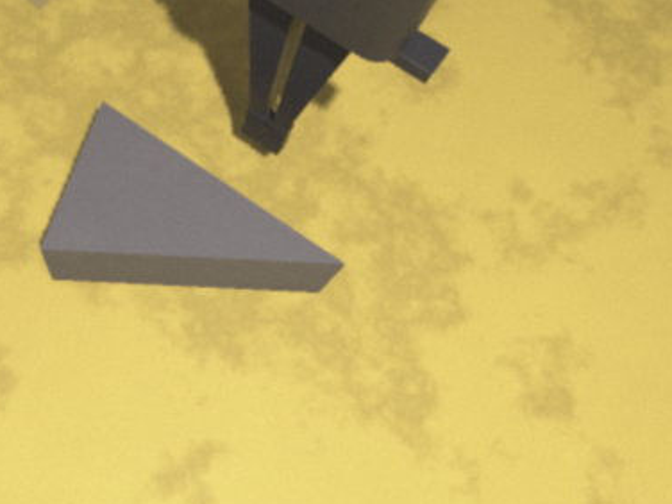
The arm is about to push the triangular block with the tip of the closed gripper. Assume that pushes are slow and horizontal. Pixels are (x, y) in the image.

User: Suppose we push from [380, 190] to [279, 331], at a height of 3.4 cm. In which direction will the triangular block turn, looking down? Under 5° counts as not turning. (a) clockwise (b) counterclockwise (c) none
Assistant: a
